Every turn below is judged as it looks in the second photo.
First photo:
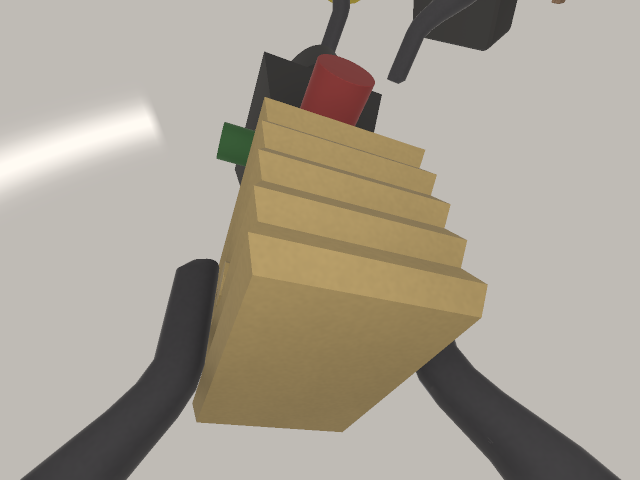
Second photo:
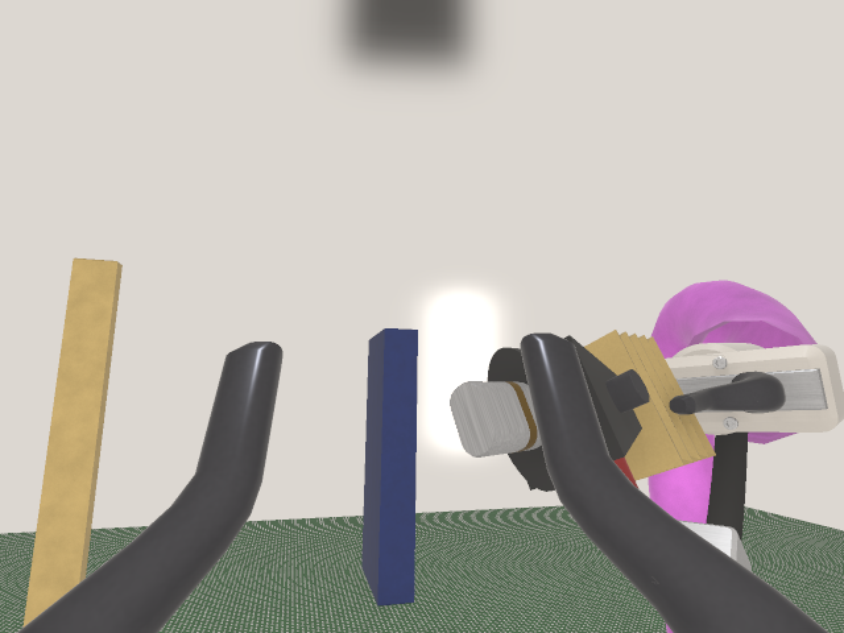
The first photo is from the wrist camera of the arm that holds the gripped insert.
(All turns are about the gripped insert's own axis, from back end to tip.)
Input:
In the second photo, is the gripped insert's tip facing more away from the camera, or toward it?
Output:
Toward
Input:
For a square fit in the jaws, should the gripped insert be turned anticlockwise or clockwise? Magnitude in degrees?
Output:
Clockwise, 20.0°
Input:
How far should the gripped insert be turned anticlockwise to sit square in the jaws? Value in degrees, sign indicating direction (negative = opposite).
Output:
-20.0
